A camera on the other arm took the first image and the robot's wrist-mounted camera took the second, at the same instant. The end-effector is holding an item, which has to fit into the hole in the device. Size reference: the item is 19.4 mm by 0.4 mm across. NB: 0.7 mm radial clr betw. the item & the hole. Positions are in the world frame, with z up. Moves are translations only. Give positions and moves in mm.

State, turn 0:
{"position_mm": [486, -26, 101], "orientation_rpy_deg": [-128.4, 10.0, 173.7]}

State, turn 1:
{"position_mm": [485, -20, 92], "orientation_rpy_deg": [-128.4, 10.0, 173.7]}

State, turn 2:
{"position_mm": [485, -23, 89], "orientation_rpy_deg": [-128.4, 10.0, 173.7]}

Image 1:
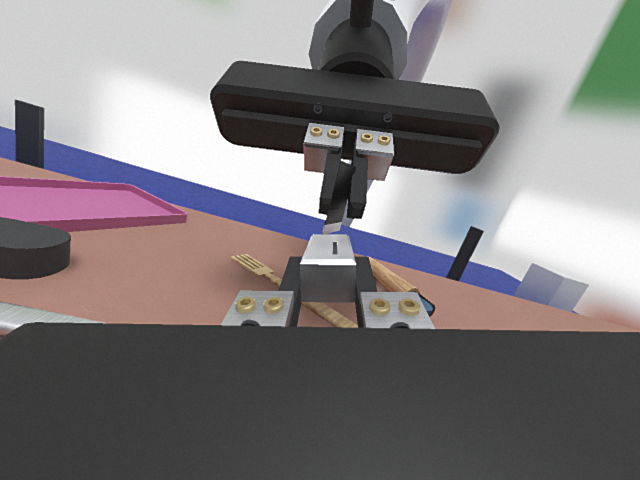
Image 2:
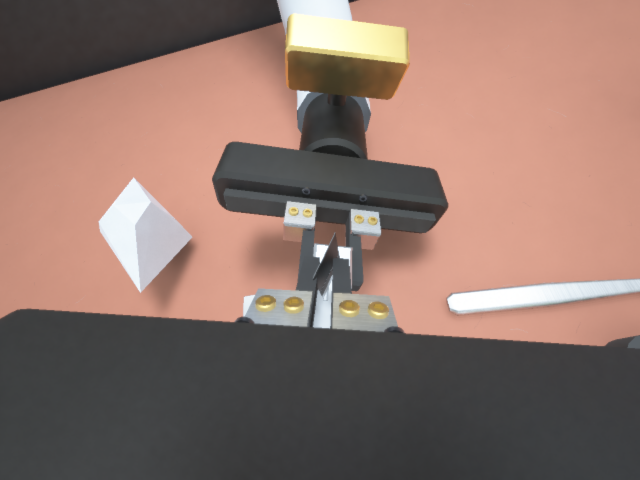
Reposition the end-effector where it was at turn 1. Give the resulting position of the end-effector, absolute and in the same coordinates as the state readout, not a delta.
[485, -20, 92]
